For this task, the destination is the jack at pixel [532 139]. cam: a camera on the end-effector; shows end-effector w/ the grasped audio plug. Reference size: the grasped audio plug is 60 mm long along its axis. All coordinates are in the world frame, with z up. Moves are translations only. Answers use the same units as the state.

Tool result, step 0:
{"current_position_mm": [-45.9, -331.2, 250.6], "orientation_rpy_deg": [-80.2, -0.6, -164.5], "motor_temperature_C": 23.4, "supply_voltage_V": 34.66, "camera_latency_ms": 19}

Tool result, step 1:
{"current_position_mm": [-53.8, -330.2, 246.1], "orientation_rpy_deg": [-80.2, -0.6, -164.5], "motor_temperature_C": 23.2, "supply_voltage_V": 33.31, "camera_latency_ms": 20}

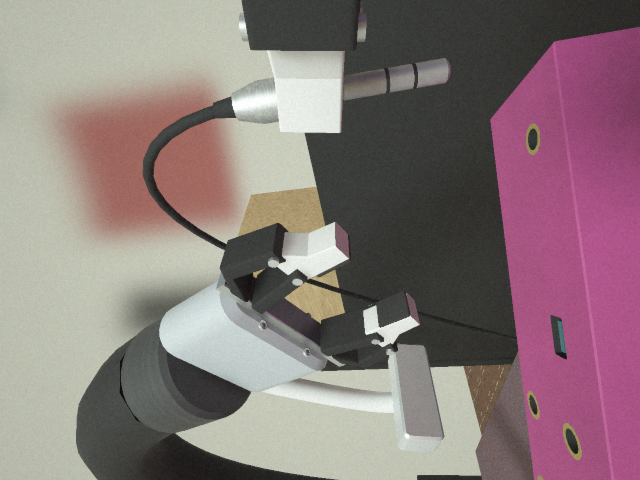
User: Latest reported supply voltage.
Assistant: 33.31 V
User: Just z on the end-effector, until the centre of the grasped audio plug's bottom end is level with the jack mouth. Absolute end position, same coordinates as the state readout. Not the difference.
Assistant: [-53.8, -330.2, 216.9]
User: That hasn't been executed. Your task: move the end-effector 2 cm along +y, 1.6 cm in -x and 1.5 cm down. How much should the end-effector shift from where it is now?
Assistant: [-16.0, 20.0, -15.0]
